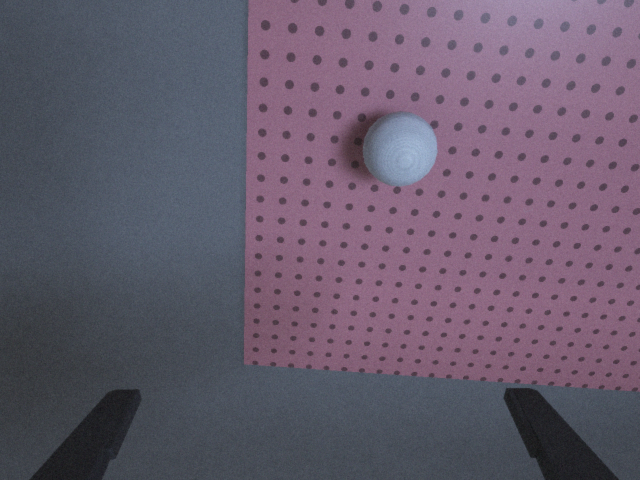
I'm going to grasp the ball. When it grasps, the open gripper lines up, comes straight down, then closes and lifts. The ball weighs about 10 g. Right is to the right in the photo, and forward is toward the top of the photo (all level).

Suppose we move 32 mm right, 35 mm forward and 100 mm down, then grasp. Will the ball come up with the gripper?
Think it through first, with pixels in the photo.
Open fingertips: (279, 155) and (508, 154)
Their height above the table: 16 mm
Way in: clear.
The fingers overlap it by 15 mm from their tips.
Width at the pads: 31 mm
Once gripped, the pads press on it about 10° from head-on.
Weight: about 10 g
Center of mass: (399, 149), 2 mm horizontally from the middle of where it's gripped
The pads can hold that.
Answer: Yes
